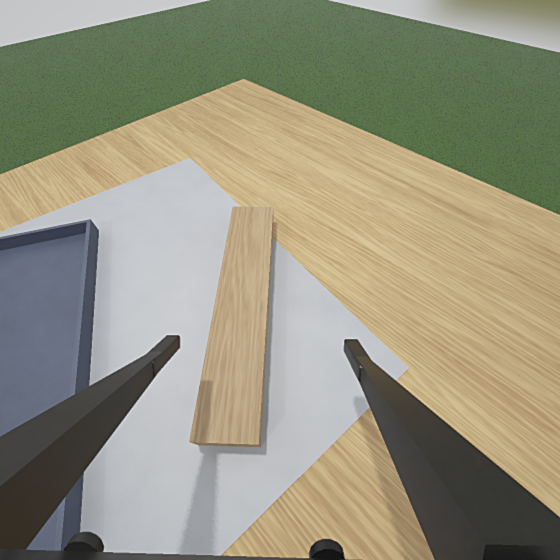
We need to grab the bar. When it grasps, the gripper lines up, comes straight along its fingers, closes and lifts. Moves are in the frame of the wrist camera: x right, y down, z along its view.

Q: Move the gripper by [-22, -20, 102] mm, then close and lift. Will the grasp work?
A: Yes

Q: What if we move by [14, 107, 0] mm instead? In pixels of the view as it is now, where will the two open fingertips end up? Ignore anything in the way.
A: [206, 545] and [369, 550]

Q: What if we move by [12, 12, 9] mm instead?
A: [209, 359] and [361, 363]

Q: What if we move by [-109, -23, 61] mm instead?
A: [63, 292] and [177, 294]
